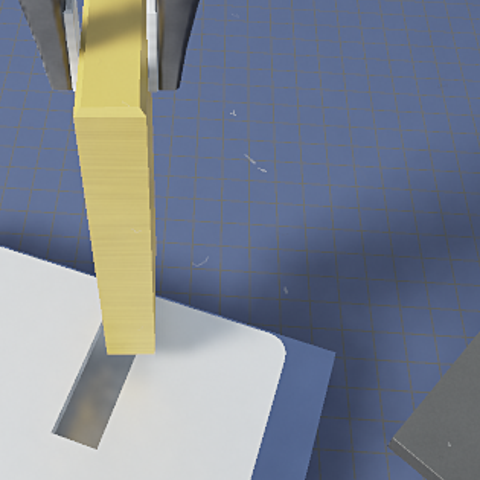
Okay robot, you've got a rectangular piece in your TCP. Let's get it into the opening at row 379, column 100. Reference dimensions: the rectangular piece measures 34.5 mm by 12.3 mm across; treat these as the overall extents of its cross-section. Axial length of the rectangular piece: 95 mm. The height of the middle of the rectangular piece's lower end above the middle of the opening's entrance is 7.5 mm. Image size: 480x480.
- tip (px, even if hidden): (132, 296)
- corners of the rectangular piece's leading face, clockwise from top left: (116, 246), (151, 246), (150, 351), (112, 351)
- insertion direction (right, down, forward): [-0.02, 0.64, 0.77]
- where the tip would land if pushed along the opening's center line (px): (133, 310)
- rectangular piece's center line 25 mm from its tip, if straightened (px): (131, 245)
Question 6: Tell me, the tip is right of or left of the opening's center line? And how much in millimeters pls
10 mm right
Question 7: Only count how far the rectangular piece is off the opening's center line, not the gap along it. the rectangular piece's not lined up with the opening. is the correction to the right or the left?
to the left
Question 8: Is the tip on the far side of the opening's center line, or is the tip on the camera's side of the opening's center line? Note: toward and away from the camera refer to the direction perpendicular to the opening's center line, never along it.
far side
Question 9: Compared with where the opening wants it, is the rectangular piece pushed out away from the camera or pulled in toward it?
Pushed out
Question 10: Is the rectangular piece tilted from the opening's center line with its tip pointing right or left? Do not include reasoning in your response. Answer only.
right
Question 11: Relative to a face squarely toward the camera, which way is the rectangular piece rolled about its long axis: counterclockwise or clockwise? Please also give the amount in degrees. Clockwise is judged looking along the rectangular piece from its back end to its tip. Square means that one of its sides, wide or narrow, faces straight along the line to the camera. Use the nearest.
5° clockwise
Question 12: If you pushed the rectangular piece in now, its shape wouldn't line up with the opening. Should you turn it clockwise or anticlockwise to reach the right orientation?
Turn it clockwise.
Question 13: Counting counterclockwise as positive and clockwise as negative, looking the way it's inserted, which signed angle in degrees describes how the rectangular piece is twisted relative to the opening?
20°
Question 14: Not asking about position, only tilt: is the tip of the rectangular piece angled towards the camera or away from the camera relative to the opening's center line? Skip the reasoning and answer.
away
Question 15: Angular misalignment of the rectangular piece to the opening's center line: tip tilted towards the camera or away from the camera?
away
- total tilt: 2°
